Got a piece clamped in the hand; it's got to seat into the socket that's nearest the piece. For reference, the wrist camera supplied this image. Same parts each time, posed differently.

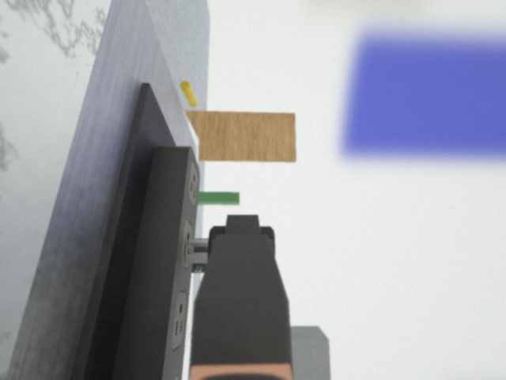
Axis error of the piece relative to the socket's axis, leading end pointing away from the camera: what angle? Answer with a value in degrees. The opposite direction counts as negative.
0.0
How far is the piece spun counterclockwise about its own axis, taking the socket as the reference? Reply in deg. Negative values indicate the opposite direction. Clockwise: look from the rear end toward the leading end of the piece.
14.7
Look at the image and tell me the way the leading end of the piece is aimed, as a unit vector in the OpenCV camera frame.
[-1.00, -0.01, -0.04]
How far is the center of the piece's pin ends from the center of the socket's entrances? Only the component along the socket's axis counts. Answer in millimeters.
0.2 mm

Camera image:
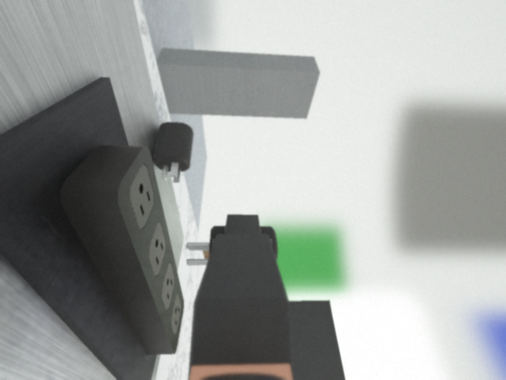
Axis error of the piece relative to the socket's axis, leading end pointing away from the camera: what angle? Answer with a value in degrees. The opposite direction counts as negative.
-2.8
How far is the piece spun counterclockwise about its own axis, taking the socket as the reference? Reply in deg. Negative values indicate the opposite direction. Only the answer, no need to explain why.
3.4
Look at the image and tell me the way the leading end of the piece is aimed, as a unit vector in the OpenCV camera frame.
[-0.99, -0.03, -0.12]
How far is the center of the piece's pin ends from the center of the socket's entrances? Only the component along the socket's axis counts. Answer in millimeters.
20.2 mm
